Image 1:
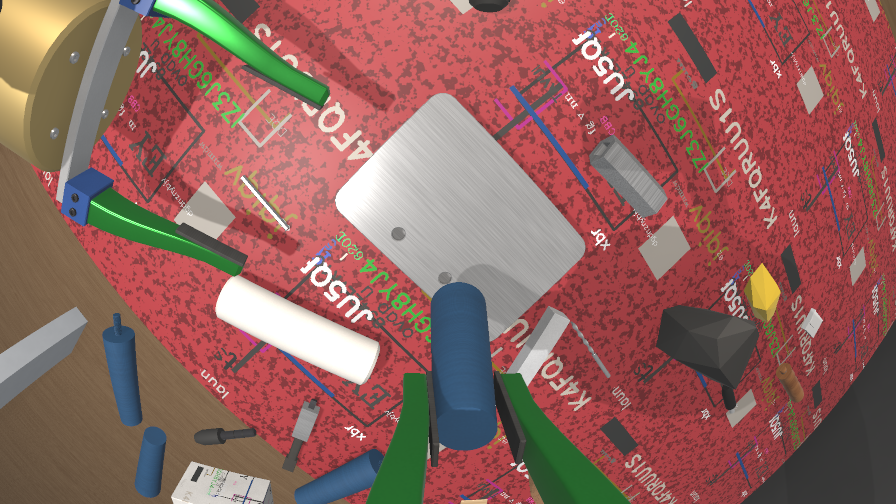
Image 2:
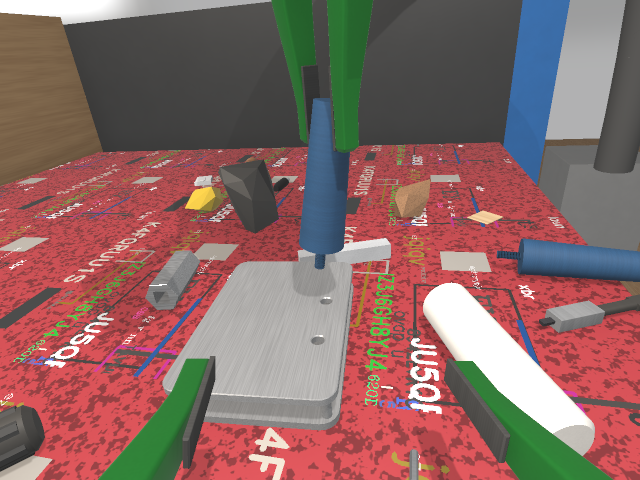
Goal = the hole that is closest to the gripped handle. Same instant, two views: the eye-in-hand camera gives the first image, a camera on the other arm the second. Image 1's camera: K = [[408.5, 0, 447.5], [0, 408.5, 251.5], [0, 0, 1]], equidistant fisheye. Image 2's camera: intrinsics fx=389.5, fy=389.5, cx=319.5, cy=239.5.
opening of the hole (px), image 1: (445, 278)
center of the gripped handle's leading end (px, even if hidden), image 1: (457, 292)
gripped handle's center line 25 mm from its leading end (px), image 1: (458, 318)
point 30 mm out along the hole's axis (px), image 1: (450, 298)
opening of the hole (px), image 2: (326, 300)
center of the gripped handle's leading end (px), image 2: (319, 267)
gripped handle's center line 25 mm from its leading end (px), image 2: (322, 227)
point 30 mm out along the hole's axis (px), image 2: (322, 256)
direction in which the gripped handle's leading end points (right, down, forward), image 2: [-0.07, 0.90, 0.43]
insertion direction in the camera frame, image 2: [0.07, 0.90, 0.44]
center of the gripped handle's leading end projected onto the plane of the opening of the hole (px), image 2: (322, 297)
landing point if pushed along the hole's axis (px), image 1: (452, 278)
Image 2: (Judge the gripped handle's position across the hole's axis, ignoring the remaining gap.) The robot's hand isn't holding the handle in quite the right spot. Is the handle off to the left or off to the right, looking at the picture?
It's off to the left.
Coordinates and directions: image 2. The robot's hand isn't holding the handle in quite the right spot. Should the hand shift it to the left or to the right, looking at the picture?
It should shift it to the right.
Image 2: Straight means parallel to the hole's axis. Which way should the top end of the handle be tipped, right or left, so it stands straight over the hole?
It should be tipped left.
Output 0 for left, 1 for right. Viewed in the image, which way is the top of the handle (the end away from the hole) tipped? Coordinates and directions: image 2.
1
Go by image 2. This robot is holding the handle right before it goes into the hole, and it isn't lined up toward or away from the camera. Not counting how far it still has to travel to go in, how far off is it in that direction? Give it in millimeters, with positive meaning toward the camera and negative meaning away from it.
-3.5 mm
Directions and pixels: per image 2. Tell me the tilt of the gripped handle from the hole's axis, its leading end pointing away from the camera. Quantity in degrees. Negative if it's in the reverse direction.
0
